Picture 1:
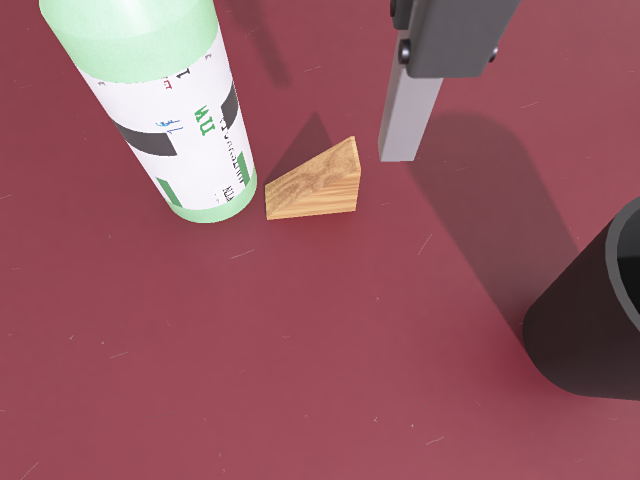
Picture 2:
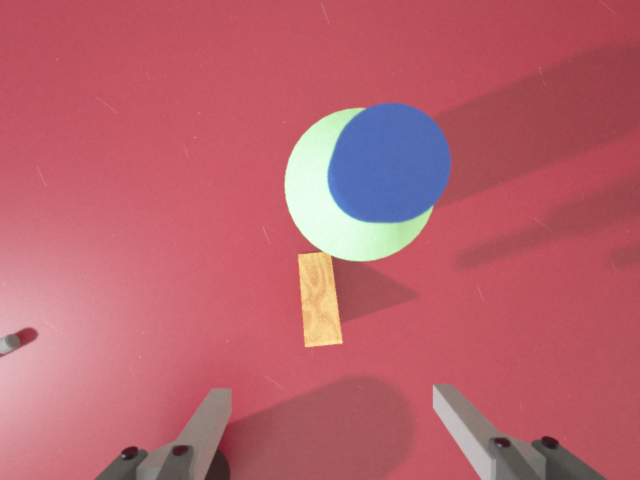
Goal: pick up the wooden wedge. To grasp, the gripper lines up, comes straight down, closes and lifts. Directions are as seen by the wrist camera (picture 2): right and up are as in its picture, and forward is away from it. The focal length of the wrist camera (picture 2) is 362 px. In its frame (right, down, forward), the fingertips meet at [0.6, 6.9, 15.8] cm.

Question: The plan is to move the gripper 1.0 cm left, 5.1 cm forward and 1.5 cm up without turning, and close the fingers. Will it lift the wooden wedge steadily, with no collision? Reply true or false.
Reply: false
